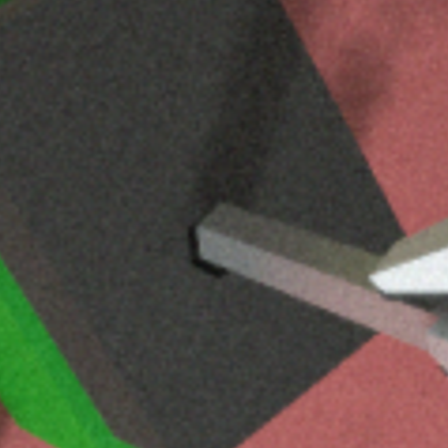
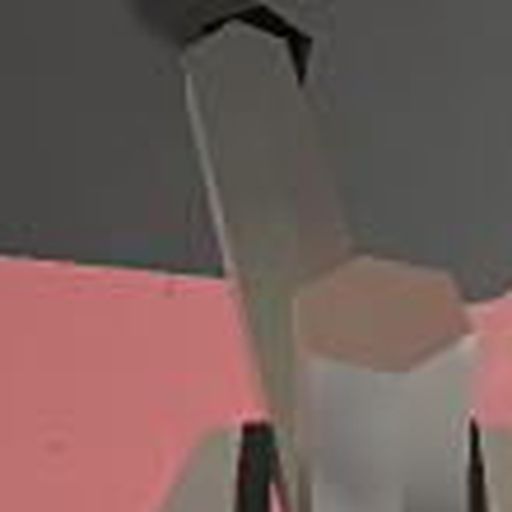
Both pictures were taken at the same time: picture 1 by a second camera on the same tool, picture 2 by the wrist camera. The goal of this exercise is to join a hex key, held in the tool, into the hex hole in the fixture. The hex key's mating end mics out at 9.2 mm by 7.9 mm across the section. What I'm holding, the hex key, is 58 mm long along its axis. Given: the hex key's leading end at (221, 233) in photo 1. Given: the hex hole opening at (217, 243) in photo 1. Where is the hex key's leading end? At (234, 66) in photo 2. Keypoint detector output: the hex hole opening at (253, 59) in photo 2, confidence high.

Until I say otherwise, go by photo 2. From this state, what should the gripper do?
Tilt the hex key's back end 8.4° left, pivoting on its tip. Turn it 9.9° clockwise, as seen from its back end. Shift the hex key 1.5 mm right and 0.6 mm farther from the camera. Then slide it straight in.
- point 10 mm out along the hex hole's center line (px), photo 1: (252, 248)
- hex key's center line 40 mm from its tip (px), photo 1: (403, 301)
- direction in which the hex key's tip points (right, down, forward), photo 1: [-0.41, -0.22, 0.89]
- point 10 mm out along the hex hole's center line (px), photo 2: (254, 125)
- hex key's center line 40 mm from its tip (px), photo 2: (331, 413)
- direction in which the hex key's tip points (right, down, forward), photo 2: [-0.20, -0.48, 0.85]
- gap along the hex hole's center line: 2.2 mm
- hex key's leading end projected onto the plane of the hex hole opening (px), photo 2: (234, 52)
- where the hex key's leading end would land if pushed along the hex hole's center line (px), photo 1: (214, 232)
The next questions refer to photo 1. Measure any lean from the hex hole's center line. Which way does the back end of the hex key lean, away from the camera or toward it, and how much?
Away from the camera, 5.3 degrees.
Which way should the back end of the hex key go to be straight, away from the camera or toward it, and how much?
Toward the camera, 5.3 degrees.
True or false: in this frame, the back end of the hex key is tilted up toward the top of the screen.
False
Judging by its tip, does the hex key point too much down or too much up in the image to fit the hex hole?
up
